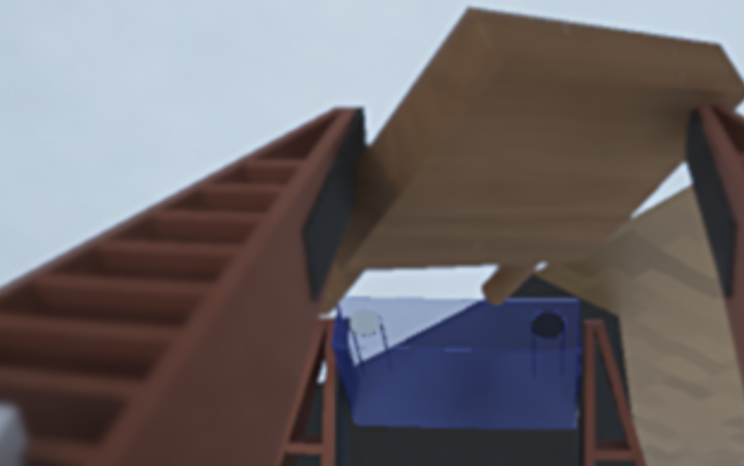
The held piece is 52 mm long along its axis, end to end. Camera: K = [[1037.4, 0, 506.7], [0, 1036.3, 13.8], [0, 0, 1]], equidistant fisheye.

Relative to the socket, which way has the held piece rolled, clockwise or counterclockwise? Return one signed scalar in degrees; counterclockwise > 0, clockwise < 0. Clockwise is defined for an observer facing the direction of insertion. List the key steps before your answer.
Across its tip, its midline runs from (404,287) to (414,312)
Matched to the socket, that would run from (410,288) to (408,311)
So it's rolled about 26° counterclockwise
=> +26
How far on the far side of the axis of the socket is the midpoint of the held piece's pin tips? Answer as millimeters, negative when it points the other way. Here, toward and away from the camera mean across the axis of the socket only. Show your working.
Tip at (409,299), socket at (456,323)
Gap along the axis ≈ 18.1 mm
Pushed straight in, it lands at (421,365)
Its miss has a component of 37.1 px closer to the camera
Scale that way ≈ 5.33 px/mm
Offset = 37.1 / 5.33 = 7.0 mm
=> -7.0
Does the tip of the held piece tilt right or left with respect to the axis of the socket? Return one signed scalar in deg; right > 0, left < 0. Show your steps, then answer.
Tip at (409,299)
50 mm back along its center line: (614,66)
If it were straight, that would be at (365,29)
The difference has a component of 246.0 px right
At about 9.19 px/mm, that's 246.0 / 9.19 = 26.8 mm
Its tail end leans asin(26.8 / 50) = 32° that way, so its tip points left
=> -32
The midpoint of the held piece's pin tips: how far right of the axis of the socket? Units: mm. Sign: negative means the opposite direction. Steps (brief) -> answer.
Tip at (409,299), socket at (456,323)
Gap along the axis ≈ 18.1 mm
Pushed straight in, it lands at (421,365)
Its miss has a component of 41.0 px left
Scale that way ≈ 6.41 px/mm
Offset = 41.0 / 6.41 = 6.4 mm
=> -6.4
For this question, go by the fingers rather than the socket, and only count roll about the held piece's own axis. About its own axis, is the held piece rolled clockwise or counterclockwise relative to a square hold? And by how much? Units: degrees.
27° counterclockwise
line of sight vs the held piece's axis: 43°
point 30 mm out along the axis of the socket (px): (442,203)
